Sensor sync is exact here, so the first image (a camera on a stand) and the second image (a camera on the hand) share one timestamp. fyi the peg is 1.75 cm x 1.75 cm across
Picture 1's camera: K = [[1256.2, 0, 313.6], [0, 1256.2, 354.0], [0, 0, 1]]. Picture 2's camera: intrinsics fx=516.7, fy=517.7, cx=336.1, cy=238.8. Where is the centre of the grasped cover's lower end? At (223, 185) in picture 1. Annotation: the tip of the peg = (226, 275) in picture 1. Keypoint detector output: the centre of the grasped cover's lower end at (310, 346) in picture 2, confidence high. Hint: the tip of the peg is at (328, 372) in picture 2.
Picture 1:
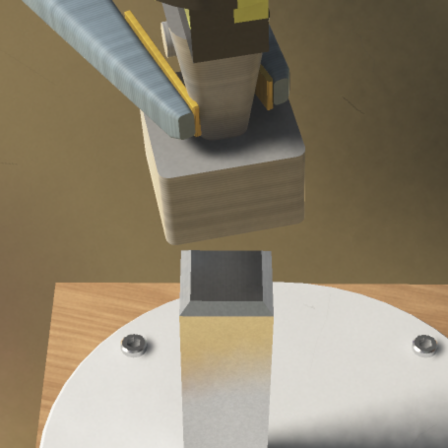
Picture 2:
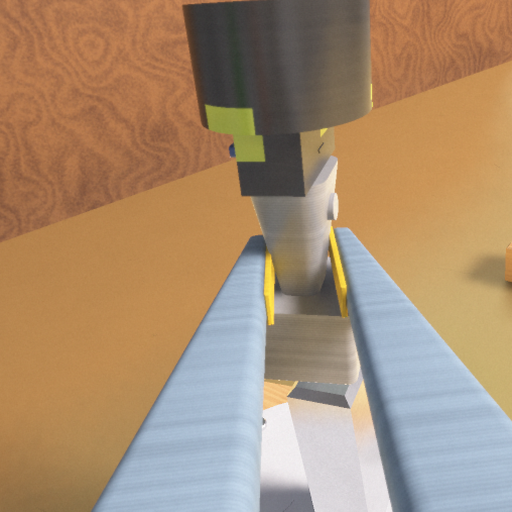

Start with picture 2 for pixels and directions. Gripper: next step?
Tilt the grasped cover's top 5 degrees left and 3 degrees closer to the camera, pivoting on its lower end. Twist it 11 degrees clockwise, as seen from its top. Shift the grasped cover 3.3 mm right and 7.0 mm farther from the camera. Then push it straight on.
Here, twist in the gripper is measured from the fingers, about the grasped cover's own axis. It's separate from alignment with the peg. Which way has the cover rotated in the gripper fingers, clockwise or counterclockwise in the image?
Clockwise
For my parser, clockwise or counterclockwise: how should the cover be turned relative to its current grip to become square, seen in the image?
counterclockwise
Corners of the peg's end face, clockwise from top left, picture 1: (191, 250), (261, 250), (263, 301), (190, 300)
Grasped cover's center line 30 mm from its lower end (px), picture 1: (215, 57)
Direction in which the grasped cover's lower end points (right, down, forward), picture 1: [-0.01, 0.59, 0.81]
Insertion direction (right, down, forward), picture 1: [-0.06, 0.66, 0.75]
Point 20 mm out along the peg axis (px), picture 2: (317, 310)
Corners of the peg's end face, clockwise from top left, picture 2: (315, 351), (361, 358), (344, 395), (295, 386)
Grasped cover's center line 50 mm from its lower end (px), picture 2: (290, 134)
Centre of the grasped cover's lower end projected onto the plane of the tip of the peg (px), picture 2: (319, 394)
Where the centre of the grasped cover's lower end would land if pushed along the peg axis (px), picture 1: (223, 246)
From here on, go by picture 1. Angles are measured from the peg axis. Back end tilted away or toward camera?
toward
